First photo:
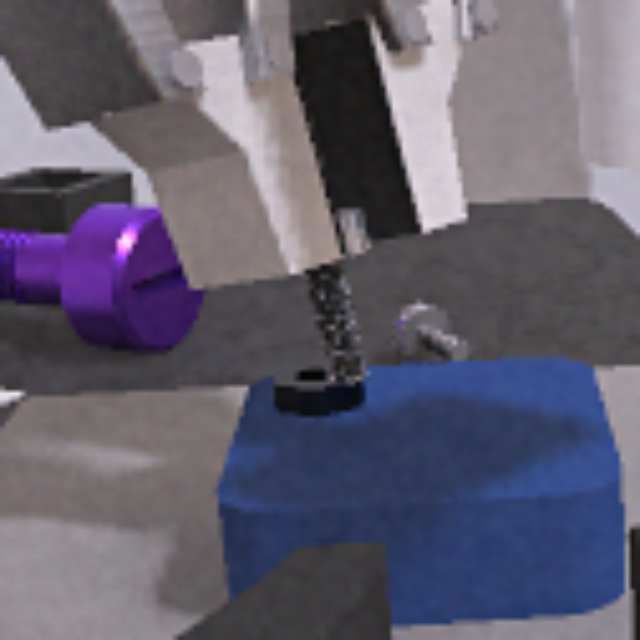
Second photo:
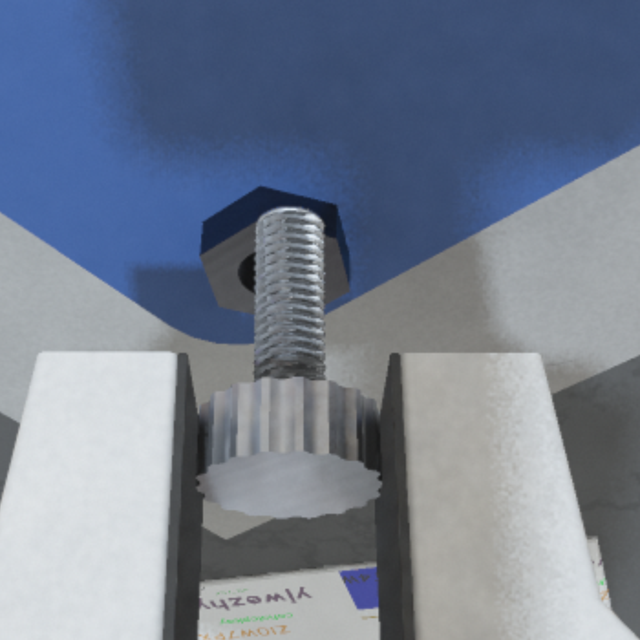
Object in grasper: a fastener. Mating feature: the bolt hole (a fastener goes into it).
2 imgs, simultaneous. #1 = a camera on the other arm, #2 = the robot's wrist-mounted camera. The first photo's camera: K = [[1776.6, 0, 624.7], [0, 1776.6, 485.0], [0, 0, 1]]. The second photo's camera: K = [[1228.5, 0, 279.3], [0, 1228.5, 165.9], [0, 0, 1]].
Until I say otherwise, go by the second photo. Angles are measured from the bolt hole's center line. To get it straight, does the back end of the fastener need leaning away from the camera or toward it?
Toward the camera

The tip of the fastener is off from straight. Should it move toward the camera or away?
away

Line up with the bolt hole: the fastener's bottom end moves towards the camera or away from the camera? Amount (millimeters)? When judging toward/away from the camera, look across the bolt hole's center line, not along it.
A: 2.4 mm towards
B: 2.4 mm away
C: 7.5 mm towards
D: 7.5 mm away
D

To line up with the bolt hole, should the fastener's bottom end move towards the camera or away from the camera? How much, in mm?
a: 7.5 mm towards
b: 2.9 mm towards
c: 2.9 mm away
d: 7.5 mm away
d

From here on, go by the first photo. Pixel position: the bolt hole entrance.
x=318, y=374

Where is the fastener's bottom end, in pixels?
x=349, y=380

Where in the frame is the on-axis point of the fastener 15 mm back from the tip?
x=324, y=278

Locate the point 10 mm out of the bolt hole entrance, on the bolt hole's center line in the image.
x=312, y=308

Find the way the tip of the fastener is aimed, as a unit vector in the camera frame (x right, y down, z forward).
[0.19, 0.95, 0.26]

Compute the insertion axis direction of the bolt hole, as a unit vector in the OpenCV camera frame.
[0.02, 0.93, 0.36]

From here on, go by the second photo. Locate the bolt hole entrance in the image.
x=275, y=273

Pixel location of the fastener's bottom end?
x=289, y=223

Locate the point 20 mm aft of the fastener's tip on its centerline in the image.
x=289, y=441

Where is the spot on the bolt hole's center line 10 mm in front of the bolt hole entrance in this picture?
x=272, y=362

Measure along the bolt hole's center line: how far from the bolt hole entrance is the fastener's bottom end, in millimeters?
0.7 mm

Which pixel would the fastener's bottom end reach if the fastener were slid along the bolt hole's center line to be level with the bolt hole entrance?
x=290, y=217

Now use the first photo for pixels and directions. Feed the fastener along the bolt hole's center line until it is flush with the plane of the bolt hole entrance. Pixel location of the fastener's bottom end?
x=349, y=385

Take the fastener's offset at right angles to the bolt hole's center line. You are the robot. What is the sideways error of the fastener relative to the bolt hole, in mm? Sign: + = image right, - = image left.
+4.3 mm

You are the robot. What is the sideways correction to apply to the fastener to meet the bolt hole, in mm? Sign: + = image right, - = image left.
-4.3 mm
